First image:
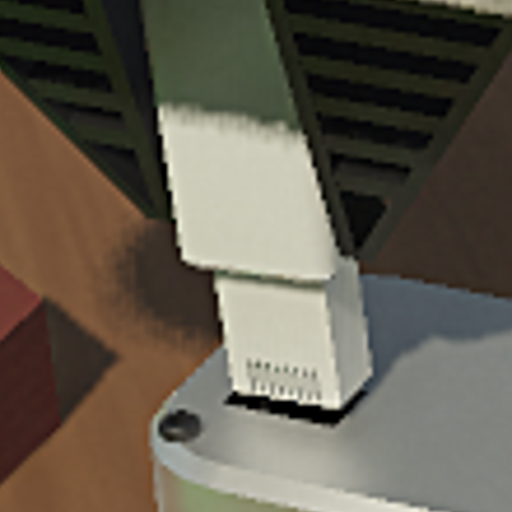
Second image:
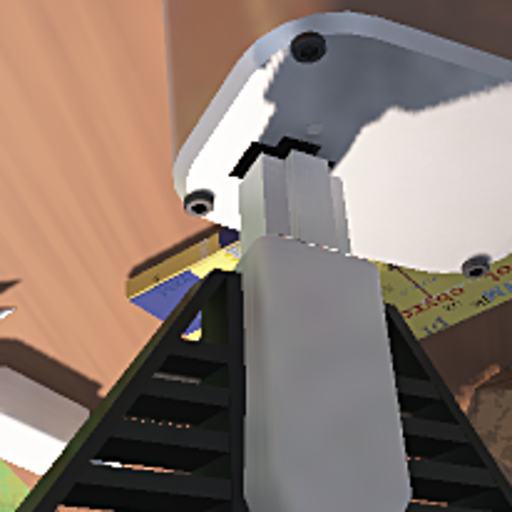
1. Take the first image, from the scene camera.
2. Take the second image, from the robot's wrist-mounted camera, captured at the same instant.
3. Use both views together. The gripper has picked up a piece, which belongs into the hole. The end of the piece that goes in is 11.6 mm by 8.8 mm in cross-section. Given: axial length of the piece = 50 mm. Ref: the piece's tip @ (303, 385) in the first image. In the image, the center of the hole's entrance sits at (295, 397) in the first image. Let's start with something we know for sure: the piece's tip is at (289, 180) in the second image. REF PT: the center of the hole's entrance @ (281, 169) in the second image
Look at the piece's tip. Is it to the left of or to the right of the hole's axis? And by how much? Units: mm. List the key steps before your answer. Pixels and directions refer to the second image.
Tip at (289, 180), hole at (281, 169)
Gap along the axis ≈ 1.6 mm
Pushed straight in, it lands at (288, 170)
Its miss has a component of 6.1 px to the right
Scale that way ≈ 7.75 px/mm
Offset = 6.1 / 7.75 = 0.8 mm
So: Right, 0.8 mm
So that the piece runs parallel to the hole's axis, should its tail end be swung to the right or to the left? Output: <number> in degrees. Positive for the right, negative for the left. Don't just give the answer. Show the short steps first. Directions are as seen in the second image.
Tip at (289, 180)
30 mm back along its center line: (307, 386)
If it were straight, that would be at (322, 389)
The difference has a component of 13.9 px to the left
At about 9.12 px/mm, that's 13.9 / 9.12 = 1.5 mm
Its tail end leans asin(1.5 / 30) = 3° that way, so its tip points to the right
So: 3
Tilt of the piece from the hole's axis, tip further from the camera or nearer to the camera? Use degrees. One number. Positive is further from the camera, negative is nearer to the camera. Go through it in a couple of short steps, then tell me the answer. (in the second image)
If it were straight, the piece would be seen about 51° from end-on
It's seen about 49° from end-on
Its tail end leans 51 - 49 = 2° nearer to the camera, so its tip points further from the camera
So: 2
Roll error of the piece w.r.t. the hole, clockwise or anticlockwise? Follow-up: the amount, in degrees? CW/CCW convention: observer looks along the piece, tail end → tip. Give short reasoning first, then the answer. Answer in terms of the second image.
Across its tip, its midline runs from (249, 168) to (329, 192)
Matched to the hole, that would run from (249, 168) to (329, 192)
So it's rolled about 0°
So: 0°
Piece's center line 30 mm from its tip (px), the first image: (260, 97)
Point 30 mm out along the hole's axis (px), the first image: (270, 113)
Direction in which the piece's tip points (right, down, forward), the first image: [0.08, 0.79, 0.61]
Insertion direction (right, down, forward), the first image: [0.03, 0.78, 0.63]
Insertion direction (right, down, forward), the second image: [-0.10, -0.74, 0.66]
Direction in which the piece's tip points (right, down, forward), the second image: [-0.05, -0.72, 0.69]
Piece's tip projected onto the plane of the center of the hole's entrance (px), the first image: (304, 399)
